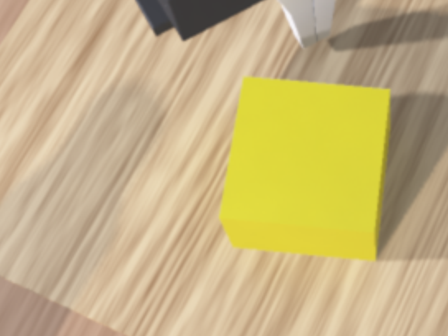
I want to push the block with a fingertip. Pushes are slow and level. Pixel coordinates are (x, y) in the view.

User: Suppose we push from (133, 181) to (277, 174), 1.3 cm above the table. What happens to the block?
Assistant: It slides along with almost no turn.

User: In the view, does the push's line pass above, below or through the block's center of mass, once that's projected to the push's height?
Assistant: Through it

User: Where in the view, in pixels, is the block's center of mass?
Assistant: (310, 169)

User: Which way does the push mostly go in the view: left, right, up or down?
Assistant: right
